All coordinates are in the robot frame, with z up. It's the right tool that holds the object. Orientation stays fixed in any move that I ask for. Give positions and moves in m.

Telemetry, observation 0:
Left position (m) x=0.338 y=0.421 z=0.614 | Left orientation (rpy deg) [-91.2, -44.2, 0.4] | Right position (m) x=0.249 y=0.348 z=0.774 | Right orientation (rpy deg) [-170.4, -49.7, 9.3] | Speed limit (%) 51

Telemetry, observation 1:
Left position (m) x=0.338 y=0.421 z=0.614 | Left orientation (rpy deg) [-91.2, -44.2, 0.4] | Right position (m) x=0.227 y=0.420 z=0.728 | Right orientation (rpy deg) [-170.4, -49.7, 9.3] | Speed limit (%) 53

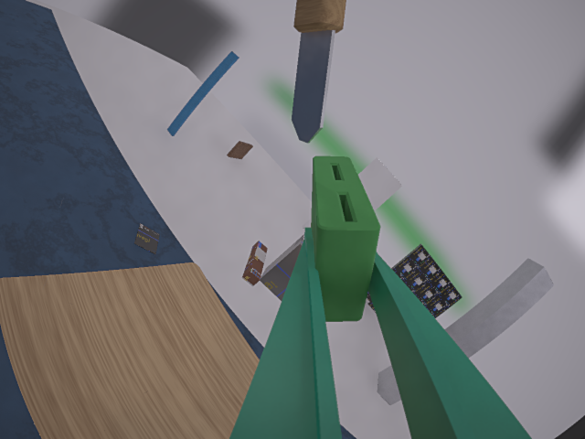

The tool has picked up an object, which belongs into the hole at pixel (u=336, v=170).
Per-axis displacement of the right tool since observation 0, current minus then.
x=-0.022 y=0.072 z=-0.046
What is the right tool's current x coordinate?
0.227 m
